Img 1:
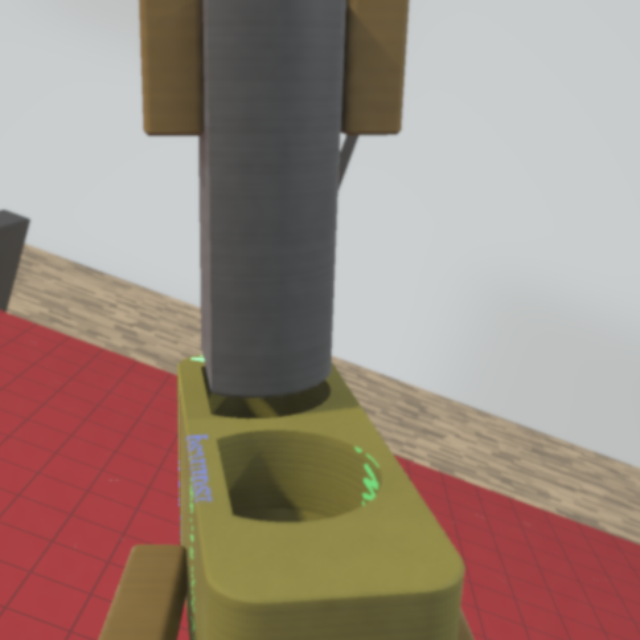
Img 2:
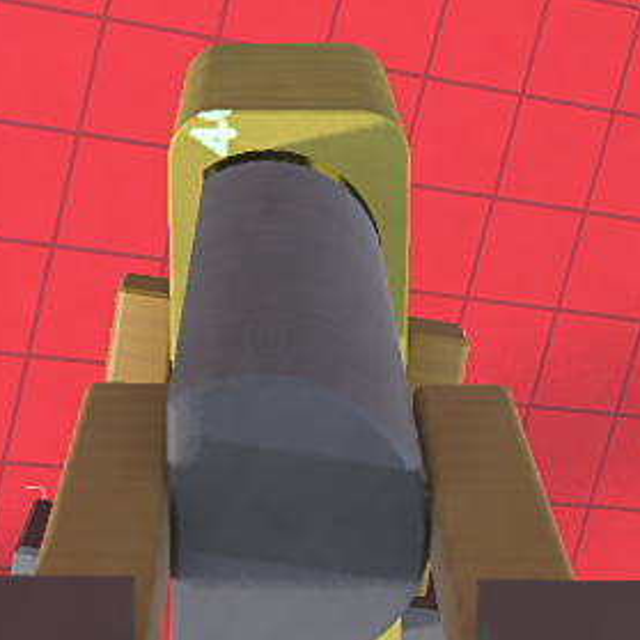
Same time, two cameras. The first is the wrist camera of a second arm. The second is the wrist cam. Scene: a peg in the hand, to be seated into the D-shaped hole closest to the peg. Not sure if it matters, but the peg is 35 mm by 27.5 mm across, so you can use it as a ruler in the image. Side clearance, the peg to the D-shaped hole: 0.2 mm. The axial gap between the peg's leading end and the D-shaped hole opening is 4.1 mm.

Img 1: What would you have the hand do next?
It's lined up and straight, so push it straight in.
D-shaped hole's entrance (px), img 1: (251, 387)
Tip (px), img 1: (251, 370)
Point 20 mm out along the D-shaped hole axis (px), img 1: (252, 299)
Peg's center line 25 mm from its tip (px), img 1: (252, 257)
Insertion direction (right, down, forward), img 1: [-0.01, 0.94, 0.33]
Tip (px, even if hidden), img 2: (268, 267)
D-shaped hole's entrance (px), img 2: (268, 257)
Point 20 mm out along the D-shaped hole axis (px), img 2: (268, 307)
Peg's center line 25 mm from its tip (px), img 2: (267, 334)
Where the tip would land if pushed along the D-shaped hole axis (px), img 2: (268, 258)
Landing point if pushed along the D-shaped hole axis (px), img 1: (251, 387)
